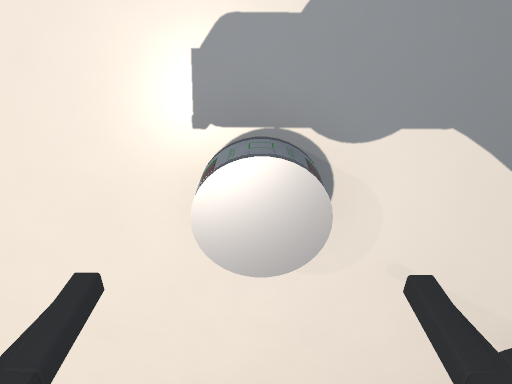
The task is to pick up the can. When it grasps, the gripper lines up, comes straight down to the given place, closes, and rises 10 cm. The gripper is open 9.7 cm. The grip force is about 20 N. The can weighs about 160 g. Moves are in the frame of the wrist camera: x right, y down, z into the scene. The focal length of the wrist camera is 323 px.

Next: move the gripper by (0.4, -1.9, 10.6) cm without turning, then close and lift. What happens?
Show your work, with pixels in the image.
Open fingertips: (185, 207) and (335, 208)
Their height above the table: 1.6 cm
Way in: clear.
The fingers overlap it by 1.9 cm from their tips.
Width at the pads: 8.4 cm
Once gripped, the pads press on it head-on.
Weight: about 160 g
Center of mass: (261, 208), 0.0 cm horizontally from the middle of where it's gripped
The pads can hold that.
Answer: It's held firmly, and lifts cleanly.

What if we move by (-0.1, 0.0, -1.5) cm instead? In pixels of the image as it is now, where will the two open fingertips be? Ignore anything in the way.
(72, 296) and (426, 299)
